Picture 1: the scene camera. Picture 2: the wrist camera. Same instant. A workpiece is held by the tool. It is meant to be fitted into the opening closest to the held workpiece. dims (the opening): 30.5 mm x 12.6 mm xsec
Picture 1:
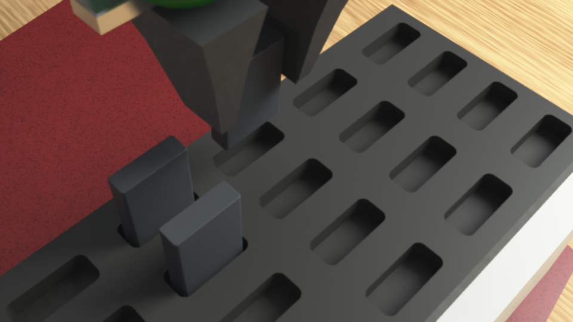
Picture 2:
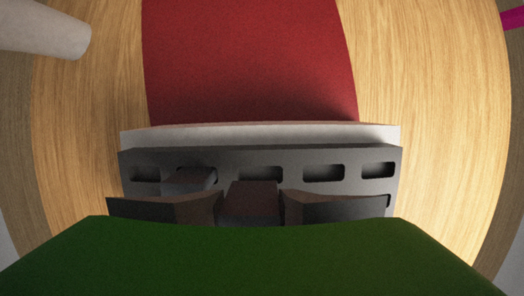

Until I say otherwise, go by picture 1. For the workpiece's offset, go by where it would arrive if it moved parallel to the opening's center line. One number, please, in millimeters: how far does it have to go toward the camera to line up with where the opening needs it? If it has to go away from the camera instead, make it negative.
-3.5 mm
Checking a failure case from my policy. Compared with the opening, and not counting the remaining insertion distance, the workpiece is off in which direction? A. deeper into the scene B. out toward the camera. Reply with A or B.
B
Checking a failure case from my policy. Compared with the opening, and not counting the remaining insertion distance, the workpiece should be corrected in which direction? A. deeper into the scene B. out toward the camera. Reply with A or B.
A
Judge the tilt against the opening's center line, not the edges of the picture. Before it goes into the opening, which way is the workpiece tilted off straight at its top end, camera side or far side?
Camera side
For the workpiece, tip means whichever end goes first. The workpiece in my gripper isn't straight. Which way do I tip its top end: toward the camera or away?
Away from the camera.
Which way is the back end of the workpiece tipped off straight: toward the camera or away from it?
The back end is tipped toward the camera.
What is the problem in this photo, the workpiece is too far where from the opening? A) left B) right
A
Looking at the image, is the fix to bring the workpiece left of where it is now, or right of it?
The fix is to bring it right.
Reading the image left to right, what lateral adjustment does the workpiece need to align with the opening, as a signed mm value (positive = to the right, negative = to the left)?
+1.0 mm
